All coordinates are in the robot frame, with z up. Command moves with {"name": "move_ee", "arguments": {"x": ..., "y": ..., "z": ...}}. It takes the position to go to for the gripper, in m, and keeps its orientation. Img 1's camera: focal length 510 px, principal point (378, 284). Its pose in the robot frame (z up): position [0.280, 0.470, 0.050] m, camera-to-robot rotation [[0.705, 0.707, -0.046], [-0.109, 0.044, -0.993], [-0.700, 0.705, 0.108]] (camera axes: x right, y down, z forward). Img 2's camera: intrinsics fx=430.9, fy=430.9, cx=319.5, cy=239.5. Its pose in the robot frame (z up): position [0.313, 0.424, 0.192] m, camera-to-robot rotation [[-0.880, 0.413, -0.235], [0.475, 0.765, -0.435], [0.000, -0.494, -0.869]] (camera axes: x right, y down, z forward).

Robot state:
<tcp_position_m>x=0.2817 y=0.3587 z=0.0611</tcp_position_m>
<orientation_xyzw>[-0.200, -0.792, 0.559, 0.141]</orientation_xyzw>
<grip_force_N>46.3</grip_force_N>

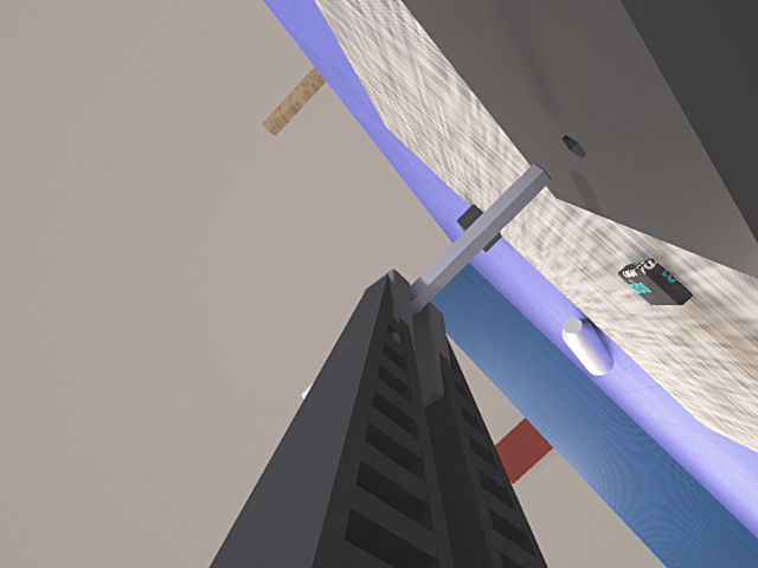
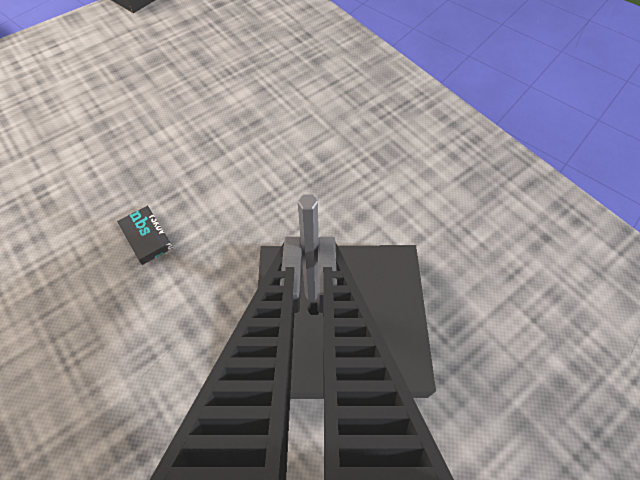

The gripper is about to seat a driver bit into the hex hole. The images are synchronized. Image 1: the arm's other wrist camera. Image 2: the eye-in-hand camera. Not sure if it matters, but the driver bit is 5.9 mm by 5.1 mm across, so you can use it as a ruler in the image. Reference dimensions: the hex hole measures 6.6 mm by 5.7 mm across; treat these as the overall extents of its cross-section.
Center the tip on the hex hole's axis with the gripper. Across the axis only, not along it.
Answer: {"name": "move_ee", "arguments": {"x": 0.2825, "y": 0.3620, "z": 0.0611}}
